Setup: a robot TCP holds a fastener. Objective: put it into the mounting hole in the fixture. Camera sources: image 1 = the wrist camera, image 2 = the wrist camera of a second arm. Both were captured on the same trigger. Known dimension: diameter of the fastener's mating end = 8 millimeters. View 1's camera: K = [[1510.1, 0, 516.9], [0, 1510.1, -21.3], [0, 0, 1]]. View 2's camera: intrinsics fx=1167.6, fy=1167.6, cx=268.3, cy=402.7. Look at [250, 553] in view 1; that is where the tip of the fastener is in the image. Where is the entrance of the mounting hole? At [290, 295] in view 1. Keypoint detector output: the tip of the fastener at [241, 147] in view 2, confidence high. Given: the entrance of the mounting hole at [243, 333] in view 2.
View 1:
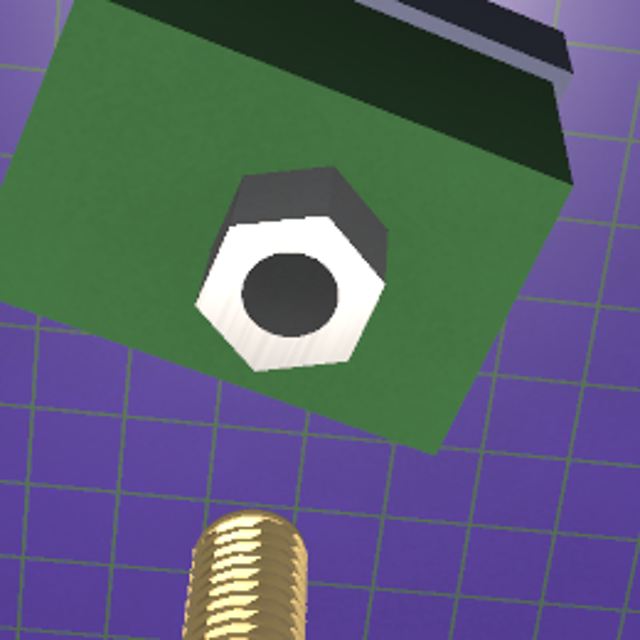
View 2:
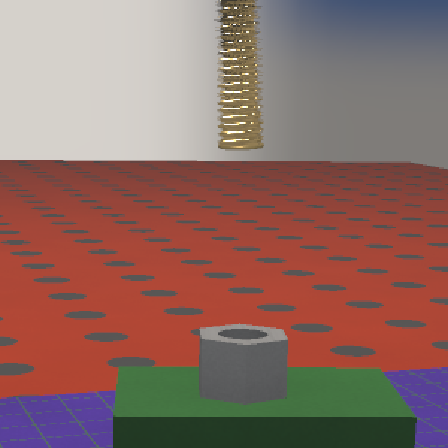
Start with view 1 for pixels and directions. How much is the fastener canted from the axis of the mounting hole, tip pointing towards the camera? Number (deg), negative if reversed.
-1

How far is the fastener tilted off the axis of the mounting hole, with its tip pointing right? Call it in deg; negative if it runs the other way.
-3

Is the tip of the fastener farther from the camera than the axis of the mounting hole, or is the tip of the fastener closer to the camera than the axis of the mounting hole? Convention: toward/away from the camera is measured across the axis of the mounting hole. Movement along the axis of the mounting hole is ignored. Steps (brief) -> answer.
View 1: tip at [250, 553], mounting hole at [290, 295]
View 2: tip at [241, 147], mounting hole at [243, 333]
Let g be the gap along the axis, d the offset away from view 1's camera, and s the offset to the right in view 1
s ≈ 0.3 mm
In view 1 it looks 17.8 mm out along the axis: 0.5 g + 0.86 d = 17.8
In view 2 it looks 30.8 mm out along the axis: 0.98 g + 0.2 d - 0.07 s = 30.8
Solving: g = 30.9 mm, d = 2.7 mm
So: farther
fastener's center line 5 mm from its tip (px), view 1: [246, 603]
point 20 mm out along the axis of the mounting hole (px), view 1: [267, 428]
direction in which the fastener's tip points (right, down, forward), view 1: [-0.11, -0.30, 0.95]
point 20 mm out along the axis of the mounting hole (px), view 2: [246, 216]
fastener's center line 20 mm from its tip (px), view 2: [238, 21]
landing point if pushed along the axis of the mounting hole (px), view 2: [236, 330]
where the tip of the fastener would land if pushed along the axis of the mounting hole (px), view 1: [289, 320]
